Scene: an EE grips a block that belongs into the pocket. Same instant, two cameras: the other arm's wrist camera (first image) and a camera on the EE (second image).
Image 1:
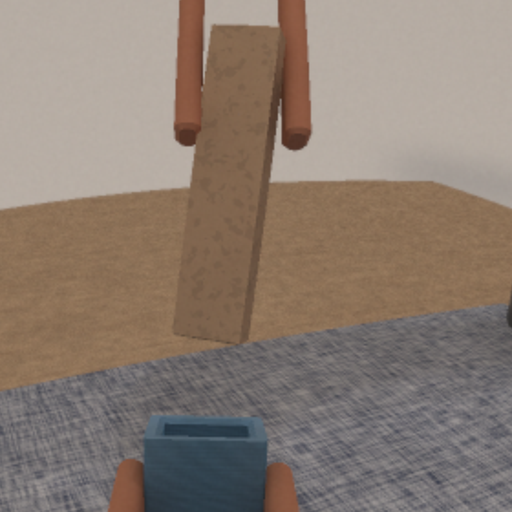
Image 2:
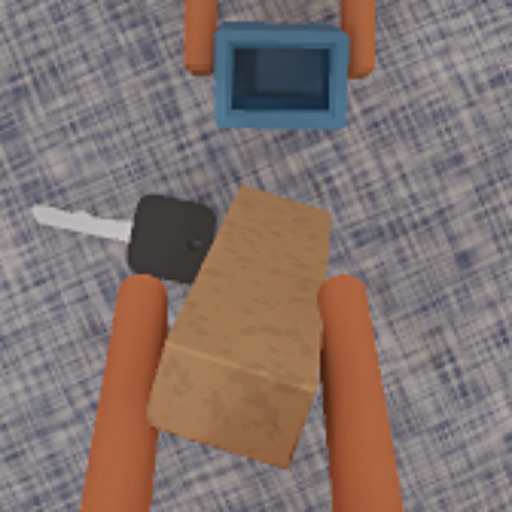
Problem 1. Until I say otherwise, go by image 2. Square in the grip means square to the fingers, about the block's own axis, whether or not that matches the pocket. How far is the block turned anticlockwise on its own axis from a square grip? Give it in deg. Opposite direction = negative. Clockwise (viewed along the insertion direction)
-16
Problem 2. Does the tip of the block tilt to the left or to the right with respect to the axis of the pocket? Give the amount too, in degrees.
right, 6 deg
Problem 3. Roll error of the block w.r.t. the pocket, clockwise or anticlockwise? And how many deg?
clockwise, 16 deg
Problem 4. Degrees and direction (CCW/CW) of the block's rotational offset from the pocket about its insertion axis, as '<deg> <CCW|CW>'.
16 CW
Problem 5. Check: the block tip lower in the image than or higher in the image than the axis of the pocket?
lower
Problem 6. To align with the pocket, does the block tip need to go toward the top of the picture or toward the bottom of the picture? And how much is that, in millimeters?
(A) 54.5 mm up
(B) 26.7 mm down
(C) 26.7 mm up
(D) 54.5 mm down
C
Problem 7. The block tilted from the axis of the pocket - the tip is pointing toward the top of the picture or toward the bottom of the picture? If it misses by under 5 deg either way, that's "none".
none
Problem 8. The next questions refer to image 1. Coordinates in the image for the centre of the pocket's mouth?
[206, 427]
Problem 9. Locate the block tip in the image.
[210, 338]
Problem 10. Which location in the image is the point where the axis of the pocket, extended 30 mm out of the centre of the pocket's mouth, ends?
[209, 299]
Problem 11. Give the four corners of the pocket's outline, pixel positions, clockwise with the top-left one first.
[164, 418], [247, 420], [251, 436], [160, 434]
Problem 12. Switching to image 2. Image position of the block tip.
[277, 224]
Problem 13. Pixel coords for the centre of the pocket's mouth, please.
[281, 80]
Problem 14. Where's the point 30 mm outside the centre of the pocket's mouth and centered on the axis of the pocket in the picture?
[287, 99]
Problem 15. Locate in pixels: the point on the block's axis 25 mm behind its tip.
[268, 260]
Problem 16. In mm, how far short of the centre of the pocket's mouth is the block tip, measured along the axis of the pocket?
17.6 mm
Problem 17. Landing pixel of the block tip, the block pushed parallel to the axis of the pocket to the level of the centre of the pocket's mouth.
[275, 204]
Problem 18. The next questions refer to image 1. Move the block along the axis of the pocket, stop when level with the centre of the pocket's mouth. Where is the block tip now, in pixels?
[209, 400]
